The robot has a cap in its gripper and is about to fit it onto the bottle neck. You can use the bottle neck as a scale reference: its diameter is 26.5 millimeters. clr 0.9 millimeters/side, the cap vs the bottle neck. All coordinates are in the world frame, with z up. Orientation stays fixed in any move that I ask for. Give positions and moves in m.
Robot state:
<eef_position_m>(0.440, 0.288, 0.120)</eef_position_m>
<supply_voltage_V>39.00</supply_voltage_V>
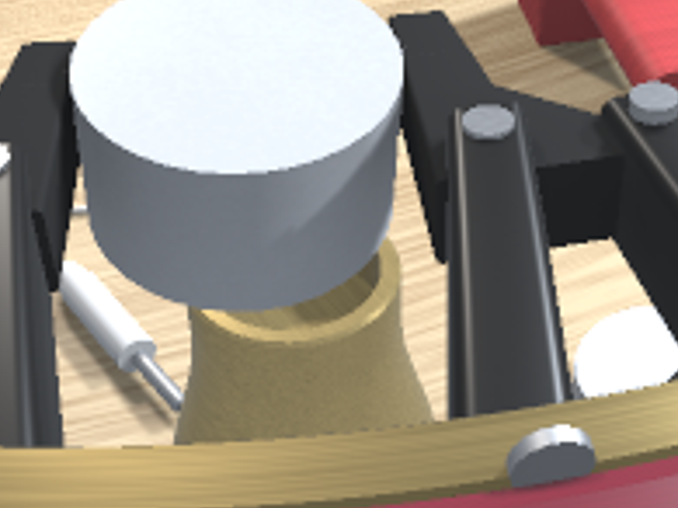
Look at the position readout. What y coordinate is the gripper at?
0.288

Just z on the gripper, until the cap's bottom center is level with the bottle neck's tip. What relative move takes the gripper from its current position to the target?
(0.000, 0.000, -0.018)
